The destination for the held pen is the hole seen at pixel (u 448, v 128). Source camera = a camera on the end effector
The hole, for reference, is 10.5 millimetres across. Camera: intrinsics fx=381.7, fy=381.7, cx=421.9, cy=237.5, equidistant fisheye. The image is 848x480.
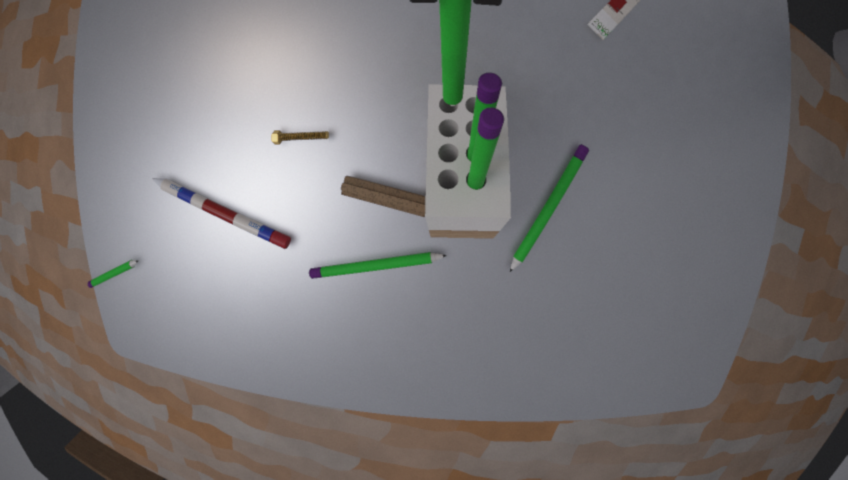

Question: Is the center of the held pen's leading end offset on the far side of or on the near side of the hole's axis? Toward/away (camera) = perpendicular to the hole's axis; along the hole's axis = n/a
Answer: near side
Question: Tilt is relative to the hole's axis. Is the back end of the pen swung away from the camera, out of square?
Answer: No
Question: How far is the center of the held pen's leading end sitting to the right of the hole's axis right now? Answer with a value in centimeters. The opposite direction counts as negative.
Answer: 0.17
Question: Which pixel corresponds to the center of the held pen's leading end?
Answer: (452, 105)
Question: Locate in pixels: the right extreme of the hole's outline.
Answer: (458, 128)
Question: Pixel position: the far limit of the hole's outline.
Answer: (448, 119)
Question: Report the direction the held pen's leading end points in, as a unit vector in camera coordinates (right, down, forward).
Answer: [0.06, 0.04, 1.00]
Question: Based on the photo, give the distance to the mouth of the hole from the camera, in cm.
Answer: 20.1 cm
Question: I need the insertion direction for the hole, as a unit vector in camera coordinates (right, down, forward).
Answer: [0.06, 0.15, 0.99]
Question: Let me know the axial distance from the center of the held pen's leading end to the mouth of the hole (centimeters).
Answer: 3.38 cm
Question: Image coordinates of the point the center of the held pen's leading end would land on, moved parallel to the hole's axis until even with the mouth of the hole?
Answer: (451, 136)
